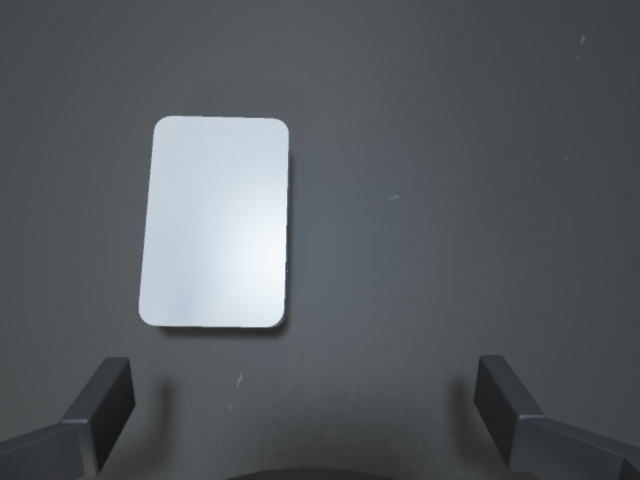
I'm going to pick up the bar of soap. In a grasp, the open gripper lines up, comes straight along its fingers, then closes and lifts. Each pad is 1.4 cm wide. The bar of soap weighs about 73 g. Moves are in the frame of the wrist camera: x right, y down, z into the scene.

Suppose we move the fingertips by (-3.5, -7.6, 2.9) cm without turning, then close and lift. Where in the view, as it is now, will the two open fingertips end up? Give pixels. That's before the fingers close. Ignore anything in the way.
(66, 139) and (349, 141)

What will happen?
The fingers miss it, and close on air.

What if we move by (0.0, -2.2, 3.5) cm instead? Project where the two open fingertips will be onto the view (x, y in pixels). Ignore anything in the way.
(172, 291) and (443, 290)

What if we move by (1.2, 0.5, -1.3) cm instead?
(159, 416) and (538, 412)

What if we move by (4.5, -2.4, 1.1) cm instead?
(292, 294) and (606, 294)

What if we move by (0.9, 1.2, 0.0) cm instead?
(166, 424) and (508, 420)

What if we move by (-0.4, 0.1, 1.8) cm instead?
(143, 367) and (444, 365)

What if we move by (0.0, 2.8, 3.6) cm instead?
(173, 427) and (442, 424)
